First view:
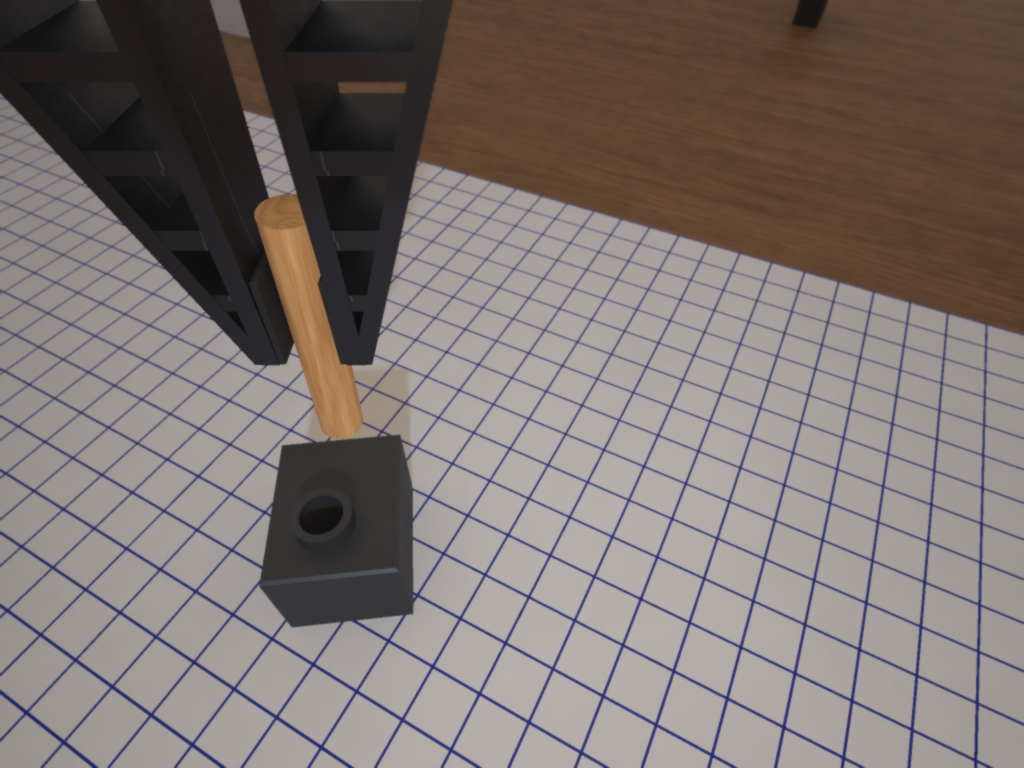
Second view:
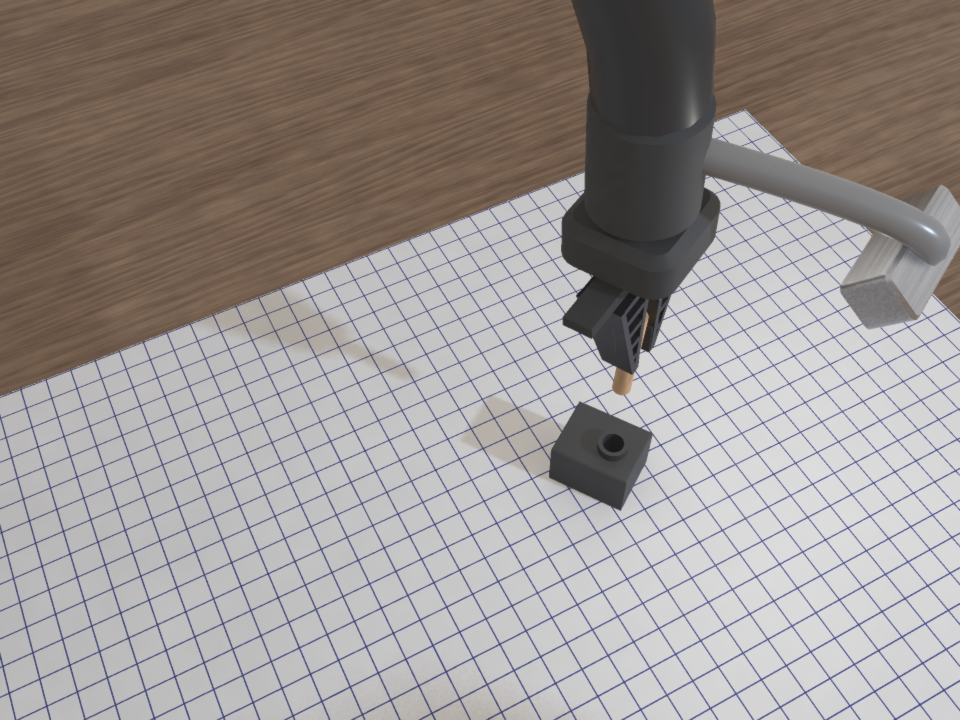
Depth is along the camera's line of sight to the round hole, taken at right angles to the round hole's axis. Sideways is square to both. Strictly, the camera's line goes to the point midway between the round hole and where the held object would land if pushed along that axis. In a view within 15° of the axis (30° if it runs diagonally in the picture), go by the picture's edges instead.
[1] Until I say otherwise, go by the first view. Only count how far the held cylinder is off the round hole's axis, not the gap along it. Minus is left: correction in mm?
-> -12.6 mm

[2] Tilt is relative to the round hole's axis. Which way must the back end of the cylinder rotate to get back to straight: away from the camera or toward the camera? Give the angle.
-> Away from the camera, 2°

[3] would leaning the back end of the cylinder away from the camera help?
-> yes

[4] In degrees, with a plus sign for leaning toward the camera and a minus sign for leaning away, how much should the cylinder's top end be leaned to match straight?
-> -2°

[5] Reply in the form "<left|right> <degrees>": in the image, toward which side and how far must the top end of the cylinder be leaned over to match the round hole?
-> left 2
